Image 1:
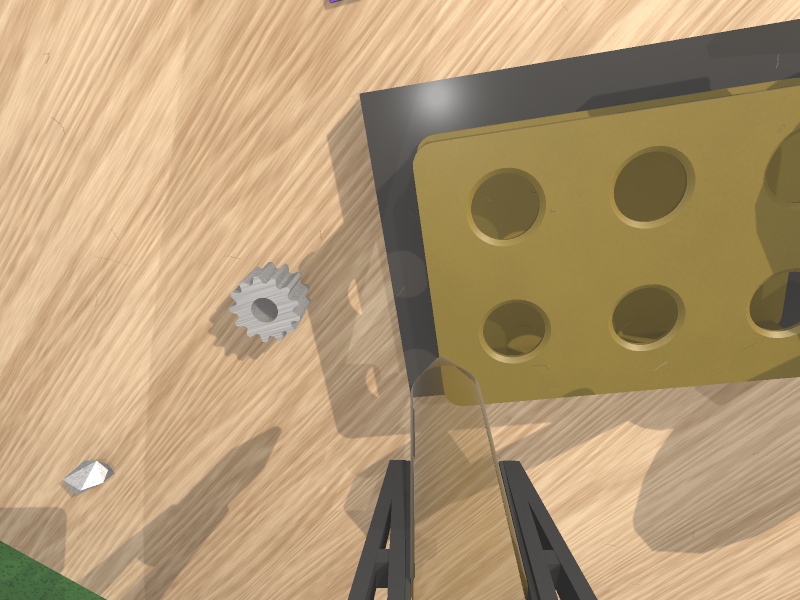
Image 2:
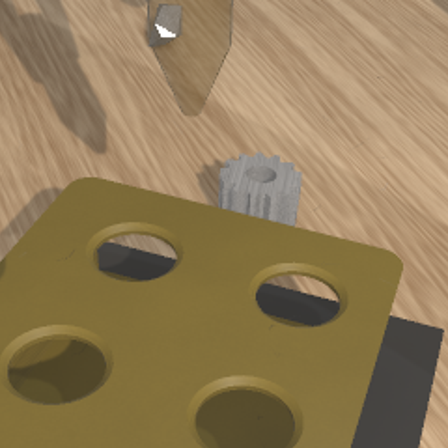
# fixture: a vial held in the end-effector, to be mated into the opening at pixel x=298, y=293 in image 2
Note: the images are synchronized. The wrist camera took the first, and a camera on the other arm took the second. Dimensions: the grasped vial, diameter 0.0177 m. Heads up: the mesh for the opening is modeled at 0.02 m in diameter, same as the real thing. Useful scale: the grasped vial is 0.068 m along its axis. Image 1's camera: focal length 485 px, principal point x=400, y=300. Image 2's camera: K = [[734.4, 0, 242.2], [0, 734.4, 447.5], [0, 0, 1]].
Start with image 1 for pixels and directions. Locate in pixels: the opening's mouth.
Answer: x=505, y=208

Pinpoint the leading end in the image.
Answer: x=441, y=363

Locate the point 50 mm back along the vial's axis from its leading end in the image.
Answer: x=458, y=501

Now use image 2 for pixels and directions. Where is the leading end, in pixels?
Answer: x=191, y=111

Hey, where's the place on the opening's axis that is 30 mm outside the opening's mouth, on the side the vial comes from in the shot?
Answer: x=318, y=175

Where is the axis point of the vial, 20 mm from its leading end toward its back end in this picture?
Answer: x=190, y=20

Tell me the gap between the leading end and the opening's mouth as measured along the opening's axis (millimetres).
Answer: 24.6 mm

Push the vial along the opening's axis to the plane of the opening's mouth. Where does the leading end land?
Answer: x=189, y=204

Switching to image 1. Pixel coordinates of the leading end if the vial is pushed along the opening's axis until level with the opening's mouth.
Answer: x=441, y=325

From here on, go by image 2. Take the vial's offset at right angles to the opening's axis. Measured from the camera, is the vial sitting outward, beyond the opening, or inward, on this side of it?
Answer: Outward

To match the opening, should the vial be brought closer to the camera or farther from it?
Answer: Closer

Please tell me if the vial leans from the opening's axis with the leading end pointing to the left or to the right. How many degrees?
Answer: right, 1°

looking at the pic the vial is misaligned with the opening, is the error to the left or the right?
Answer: to the left

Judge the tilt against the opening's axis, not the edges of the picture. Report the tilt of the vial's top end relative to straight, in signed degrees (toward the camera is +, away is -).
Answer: +3°

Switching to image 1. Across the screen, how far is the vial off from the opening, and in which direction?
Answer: 26.4 mm to the left

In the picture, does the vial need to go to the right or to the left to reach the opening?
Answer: It needs to go to the right.
